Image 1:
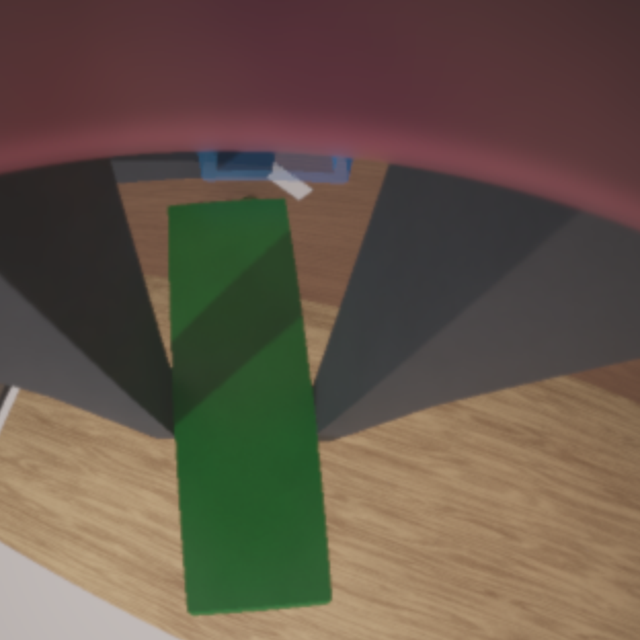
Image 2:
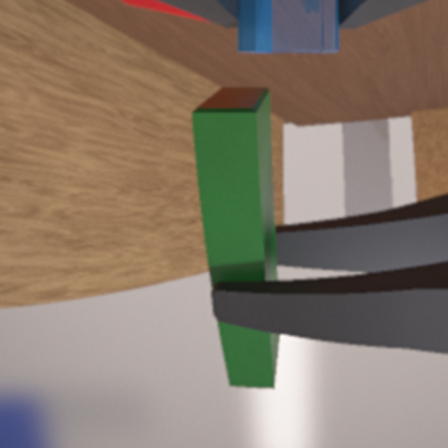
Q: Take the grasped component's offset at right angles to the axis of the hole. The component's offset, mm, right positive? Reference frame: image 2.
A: -18.8 mm

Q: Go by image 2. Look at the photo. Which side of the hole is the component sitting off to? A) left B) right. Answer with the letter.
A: A

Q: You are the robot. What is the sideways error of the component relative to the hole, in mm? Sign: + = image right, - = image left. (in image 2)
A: -18.8 mm

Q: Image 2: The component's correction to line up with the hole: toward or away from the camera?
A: Away

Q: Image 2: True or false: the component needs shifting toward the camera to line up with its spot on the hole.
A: False

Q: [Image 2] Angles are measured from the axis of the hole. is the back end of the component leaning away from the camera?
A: yes

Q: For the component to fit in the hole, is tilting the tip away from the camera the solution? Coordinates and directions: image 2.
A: Yes

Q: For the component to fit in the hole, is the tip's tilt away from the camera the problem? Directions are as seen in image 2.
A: No
